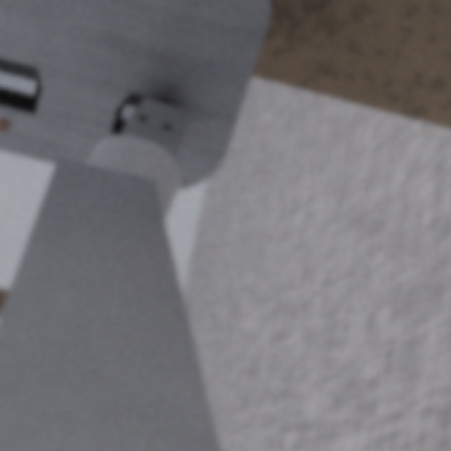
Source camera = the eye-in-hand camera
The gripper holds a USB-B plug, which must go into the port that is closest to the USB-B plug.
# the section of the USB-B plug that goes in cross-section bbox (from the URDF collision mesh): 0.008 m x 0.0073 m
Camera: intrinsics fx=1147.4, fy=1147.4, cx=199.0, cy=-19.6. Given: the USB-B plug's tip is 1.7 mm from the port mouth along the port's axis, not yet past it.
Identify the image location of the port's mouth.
(143, 119)

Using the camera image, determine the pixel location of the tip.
(158, 123)

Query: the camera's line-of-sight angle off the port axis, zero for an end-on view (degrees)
31 degrees

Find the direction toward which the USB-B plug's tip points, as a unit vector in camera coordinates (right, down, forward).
[0.21, -0.38, 0.90]

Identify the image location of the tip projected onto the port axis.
(142, 125)

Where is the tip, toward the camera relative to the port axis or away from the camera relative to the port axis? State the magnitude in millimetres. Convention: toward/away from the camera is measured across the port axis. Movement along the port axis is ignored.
Toward, 0.8 mm

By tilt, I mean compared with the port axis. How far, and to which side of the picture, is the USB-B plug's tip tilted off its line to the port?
9° to the right

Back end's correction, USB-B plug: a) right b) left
a

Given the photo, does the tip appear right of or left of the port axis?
Right

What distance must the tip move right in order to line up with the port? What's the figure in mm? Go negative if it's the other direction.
-2.1

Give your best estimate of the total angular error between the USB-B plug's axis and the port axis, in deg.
9 degrees
